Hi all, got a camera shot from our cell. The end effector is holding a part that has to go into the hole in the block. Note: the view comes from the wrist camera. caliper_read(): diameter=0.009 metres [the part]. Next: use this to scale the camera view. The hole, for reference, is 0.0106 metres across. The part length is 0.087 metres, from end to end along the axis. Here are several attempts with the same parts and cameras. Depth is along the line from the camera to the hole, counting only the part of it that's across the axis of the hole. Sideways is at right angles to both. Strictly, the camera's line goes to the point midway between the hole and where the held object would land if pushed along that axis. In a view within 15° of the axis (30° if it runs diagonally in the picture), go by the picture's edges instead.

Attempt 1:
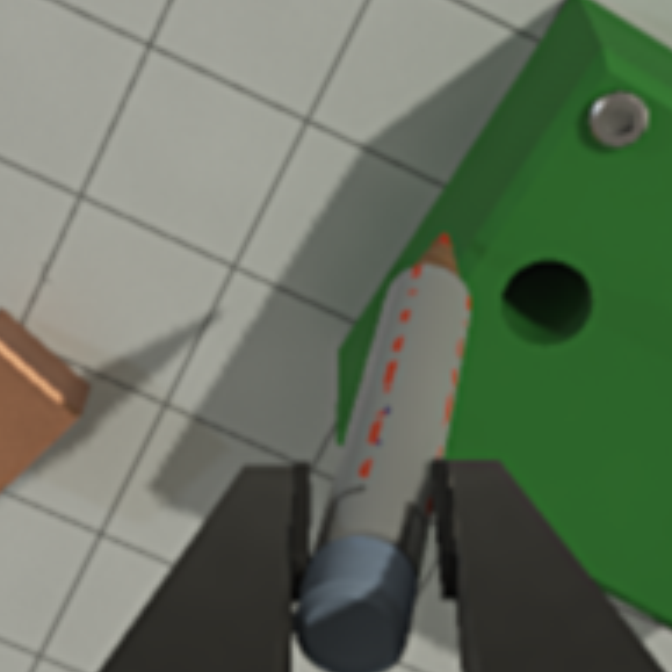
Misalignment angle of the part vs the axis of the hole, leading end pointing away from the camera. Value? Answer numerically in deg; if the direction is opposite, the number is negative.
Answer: 0
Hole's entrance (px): (546, 303)
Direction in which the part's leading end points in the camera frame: [0.14, -0.43, 0.89]

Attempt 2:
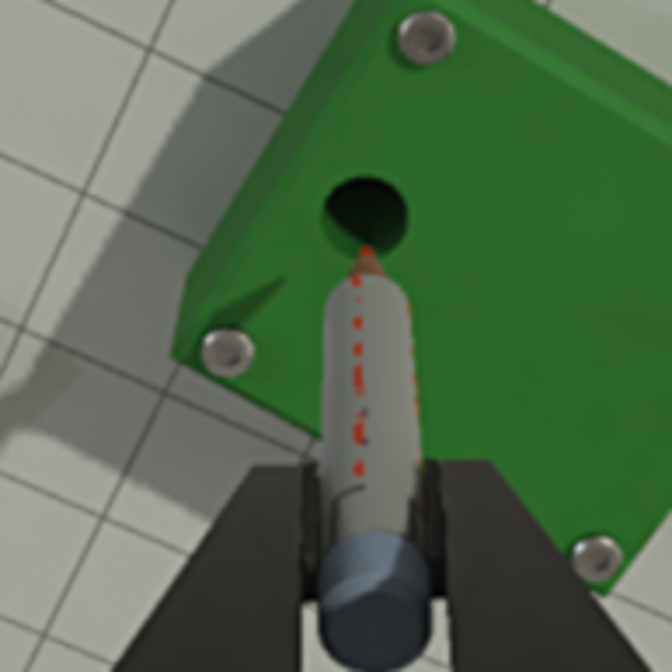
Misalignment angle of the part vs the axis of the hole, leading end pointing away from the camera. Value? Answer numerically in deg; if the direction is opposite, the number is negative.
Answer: 0
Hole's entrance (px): (365, 218)
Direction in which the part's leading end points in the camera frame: [0.02, -0.41, 0.91]

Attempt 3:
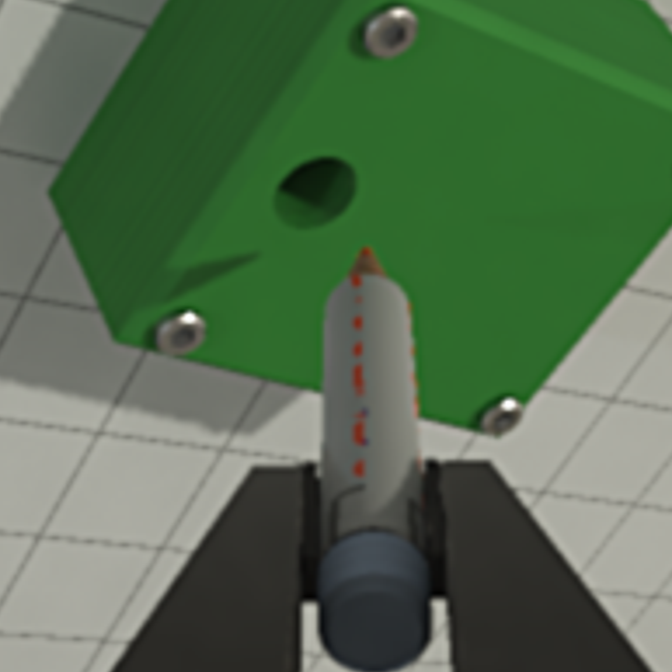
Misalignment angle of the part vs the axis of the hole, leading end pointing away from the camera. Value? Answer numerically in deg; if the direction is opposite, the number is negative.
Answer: +30
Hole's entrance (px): (315, 193)
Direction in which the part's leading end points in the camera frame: [0.02, -0.41, 0.91]

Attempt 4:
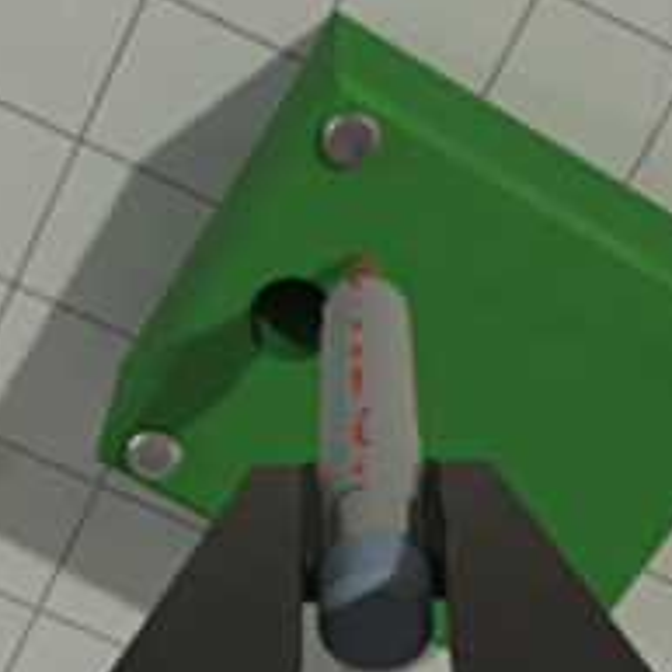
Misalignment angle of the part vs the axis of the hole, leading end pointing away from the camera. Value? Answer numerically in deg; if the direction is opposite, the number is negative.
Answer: 0
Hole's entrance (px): (292, 319)
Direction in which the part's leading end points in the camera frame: [0.02, -0.40, 0.92]

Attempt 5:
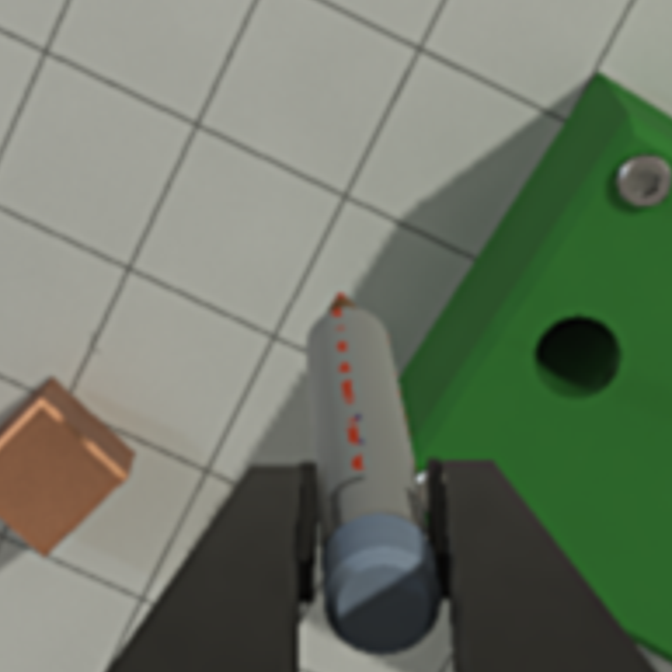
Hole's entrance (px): (577, 357)
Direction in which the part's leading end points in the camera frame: [-0.02, -0.33, 0.95]

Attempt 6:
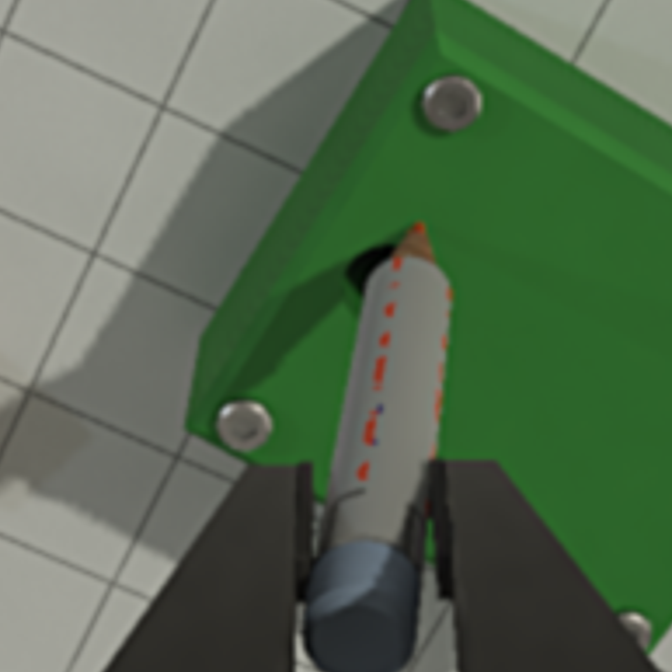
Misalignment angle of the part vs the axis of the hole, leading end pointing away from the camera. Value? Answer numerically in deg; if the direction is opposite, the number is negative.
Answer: -2
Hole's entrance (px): (387, 287)
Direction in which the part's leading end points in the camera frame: [0.10, -0.45, 0.89]

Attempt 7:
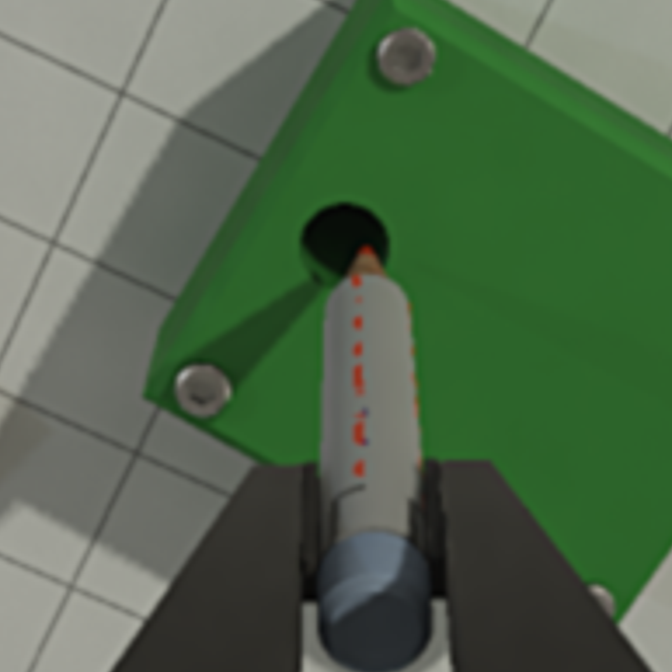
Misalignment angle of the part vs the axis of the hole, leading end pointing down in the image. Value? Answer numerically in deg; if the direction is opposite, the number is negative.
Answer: -5
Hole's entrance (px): (344, 247)
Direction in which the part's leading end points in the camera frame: [0.02, -0.41, 0.91]

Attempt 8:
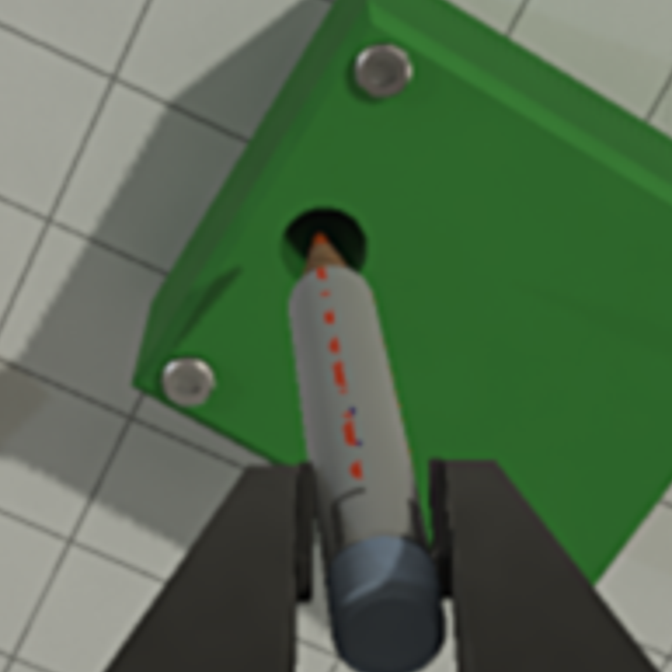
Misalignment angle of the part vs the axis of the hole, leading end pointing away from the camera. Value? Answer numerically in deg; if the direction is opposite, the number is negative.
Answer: -1
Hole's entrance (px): (323, 248)
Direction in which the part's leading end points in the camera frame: [-0.06, -0.43, 0.90]
